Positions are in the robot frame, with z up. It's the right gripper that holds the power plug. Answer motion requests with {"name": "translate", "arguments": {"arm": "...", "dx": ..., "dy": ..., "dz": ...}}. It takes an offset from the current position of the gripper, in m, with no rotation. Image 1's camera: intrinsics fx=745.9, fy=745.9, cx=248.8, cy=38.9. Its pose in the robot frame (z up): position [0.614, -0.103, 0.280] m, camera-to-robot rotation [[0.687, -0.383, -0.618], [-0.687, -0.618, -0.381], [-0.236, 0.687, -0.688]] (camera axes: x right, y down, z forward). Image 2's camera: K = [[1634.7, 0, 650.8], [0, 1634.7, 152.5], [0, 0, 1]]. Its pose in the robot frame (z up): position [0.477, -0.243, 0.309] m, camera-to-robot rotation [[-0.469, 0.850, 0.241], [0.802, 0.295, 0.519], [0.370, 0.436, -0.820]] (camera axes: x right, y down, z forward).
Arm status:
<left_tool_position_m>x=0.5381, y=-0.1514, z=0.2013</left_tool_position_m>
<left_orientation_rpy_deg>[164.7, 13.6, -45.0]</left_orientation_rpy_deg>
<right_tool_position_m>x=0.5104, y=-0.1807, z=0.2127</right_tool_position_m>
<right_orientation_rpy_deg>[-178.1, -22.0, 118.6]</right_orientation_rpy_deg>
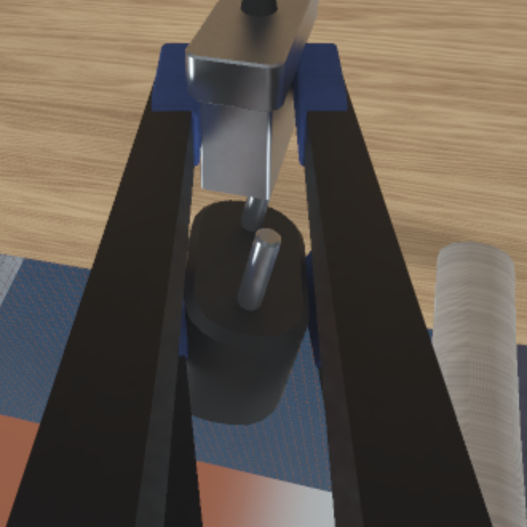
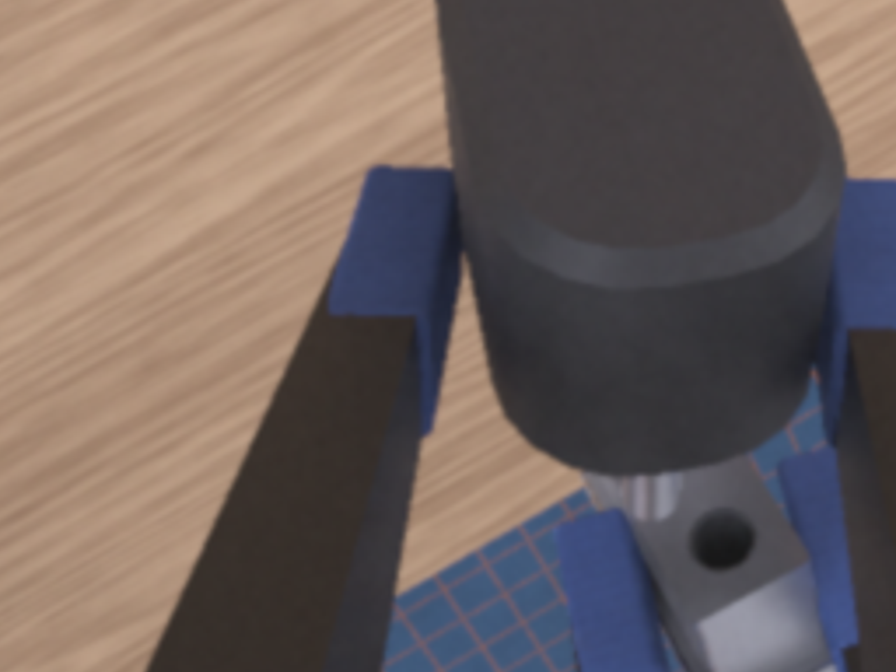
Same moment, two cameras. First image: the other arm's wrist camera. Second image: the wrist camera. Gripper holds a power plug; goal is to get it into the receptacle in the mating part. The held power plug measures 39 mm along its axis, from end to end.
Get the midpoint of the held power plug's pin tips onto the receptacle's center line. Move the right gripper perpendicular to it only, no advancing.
{"name": "translate", "arguments": {"arm": "right", "dx": -0.0018, "dy": 0.0014, "dz": -0.0006}}
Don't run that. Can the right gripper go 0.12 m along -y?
{"name": "translate", "arguments": {"arm": "right", "dx": 0.0000, "dy": -0.1200, "dz": 0.0000}}
